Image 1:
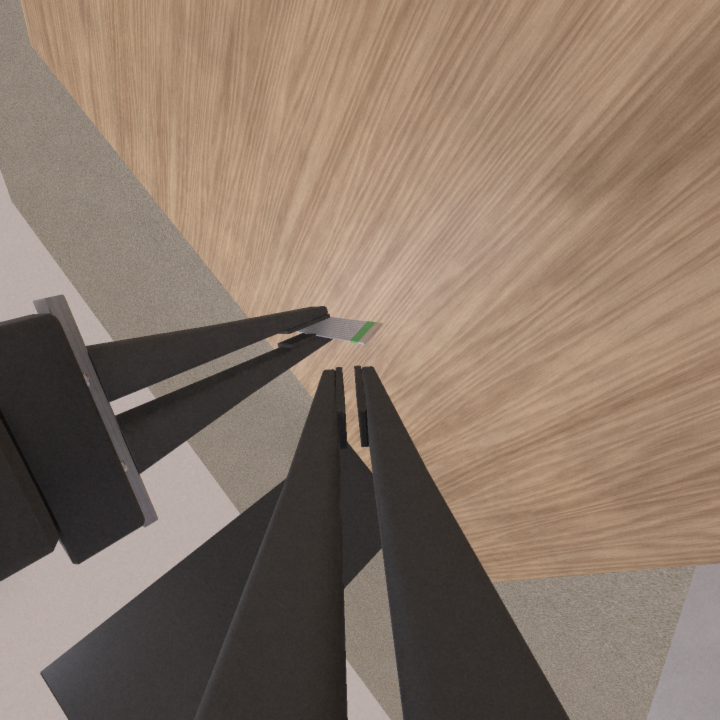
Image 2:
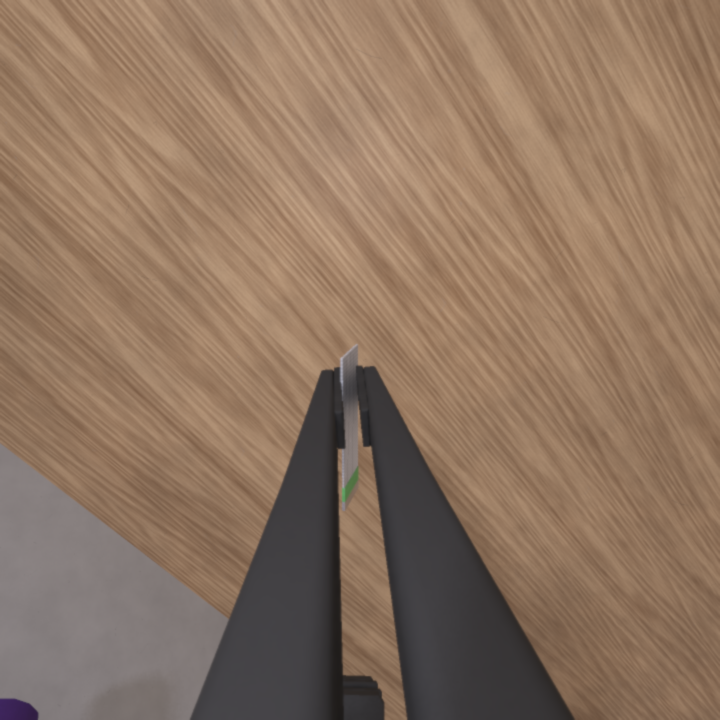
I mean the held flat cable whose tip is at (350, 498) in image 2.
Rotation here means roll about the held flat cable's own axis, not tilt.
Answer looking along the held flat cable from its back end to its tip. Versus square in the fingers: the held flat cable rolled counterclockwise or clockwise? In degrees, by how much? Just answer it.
22.6 degrees clockwise
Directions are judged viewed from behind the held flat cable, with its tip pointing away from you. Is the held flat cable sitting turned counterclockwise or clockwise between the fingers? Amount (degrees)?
22.6 degrees clockwise
